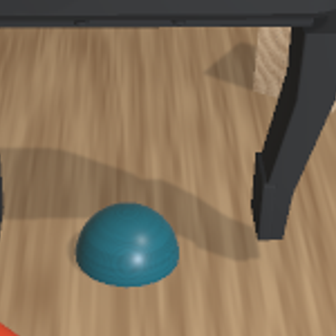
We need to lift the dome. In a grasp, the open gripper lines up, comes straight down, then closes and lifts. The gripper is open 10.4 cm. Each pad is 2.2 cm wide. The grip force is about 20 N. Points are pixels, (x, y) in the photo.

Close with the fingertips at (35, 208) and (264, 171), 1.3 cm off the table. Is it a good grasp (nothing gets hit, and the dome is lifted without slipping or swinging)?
No
